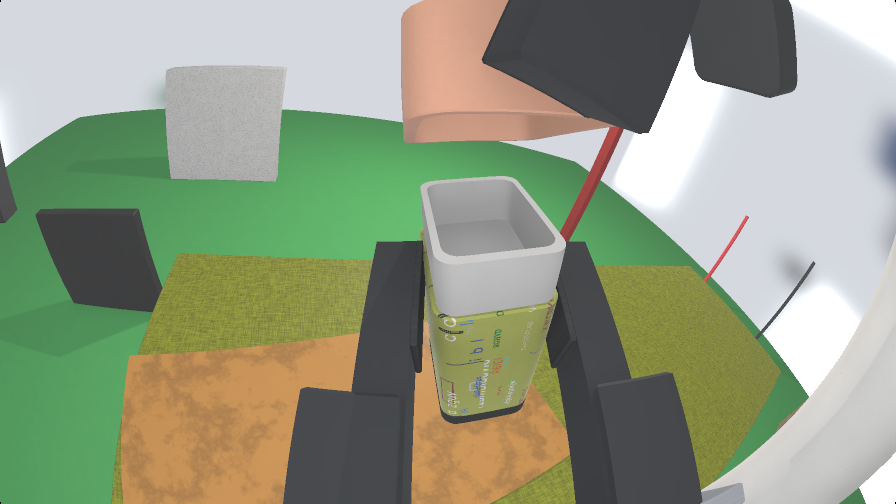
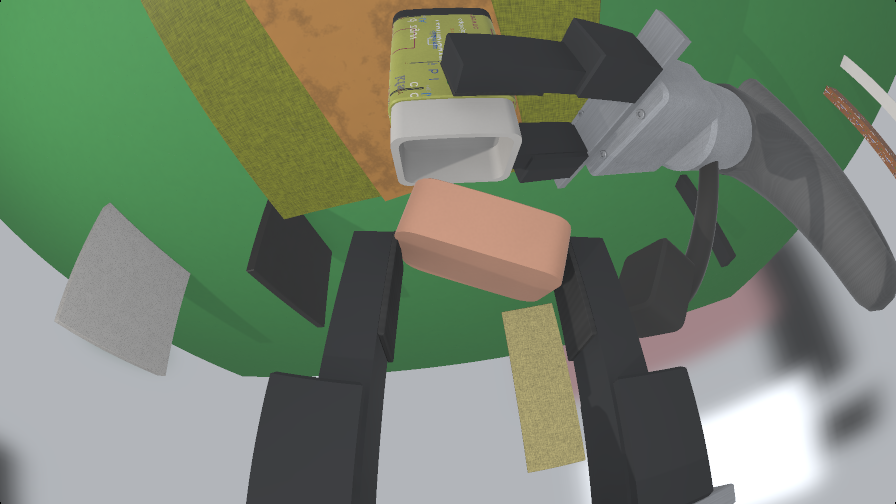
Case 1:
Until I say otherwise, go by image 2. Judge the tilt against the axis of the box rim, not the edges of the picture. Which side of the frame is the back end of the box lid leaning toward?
Left
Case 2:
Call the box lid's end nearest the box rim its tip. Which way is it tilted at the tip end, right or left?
right
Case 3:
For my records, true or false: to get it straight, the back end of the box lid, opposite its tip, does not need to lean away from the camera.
False
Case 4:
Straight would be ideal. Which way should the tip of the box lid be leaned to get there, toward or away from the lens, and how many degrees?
Toward the lens, 5°
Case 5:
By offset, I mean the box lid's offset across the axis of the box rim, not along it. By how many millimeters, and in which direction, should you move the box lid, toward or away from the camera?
2 mm toward the camera
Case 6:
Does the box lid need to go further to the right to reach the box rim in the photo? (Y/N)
N
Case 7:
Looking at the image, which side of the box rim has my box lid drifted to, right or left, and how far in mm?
Right, 9 mm
